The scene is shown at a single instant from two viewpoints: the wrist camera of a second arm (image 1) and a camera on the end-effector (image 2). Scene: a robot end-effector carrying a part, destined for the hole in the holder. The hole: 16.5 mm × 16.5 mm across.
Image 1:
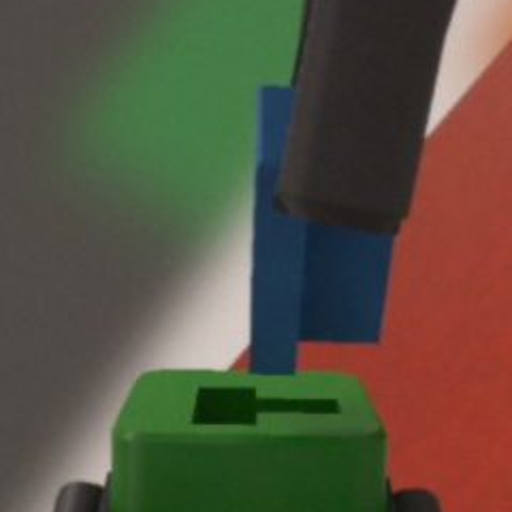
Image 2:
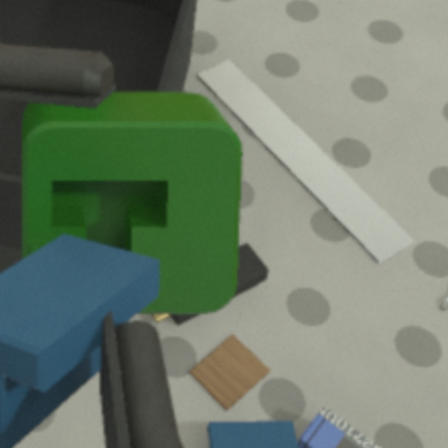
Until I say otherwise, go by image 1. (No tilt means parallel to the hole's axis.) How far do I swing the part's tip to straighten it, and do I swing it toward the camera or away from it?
34°, toward the camera
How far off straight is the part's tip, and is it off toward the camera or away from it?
34°, away from the camera
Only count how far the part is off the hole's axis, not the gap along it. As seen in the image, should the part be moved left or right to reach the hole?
Left
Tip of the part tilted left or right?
Left
